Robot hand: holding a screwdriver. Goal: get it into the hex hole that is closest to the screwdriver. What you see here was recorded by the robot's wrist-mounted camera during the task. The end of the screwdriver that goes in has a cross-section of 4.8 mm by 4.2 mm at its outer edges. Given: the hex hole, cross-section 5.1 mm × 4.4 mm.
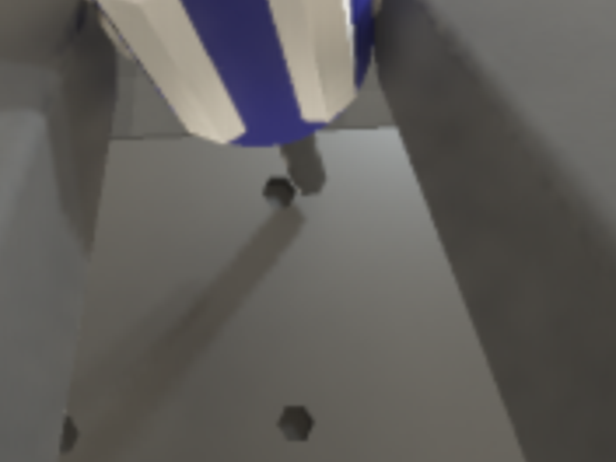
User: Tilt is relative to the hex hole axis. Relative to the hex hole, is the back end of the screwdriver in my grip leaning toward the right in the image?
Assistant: No
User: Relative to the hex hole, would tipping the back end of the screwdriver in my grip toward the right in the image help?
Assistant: Yes
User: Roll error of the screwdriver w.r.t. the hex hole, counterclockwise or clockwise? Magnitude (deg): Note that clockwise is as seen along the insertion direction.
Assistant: 0°
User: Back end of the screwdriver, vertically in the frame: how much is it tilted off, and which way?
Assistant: 2°, down
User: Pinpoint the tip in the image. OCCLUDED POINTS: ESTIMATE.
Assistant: (309, 180)
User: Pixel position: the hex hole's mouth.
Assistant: (279, 192)
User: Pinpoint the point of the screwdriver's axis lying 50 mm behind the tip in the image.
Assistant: (285, 109)
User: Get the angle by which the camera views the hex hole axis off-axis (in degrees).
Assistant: 11°
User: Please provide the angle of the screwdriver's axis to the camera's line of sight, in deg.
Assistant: 9°
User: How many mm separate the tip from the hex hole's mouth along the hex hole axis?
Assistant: Can't tell exactly when looking along the axis: roughly 7 to 30 mm. A look from the side would settle it.
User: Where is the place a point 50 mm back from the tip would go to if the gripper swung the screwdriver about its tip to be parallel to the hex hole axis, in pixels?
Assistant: (350, 91)
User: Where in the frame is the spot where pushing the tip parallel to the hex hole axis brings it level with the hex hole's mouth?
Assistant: (303, 192)
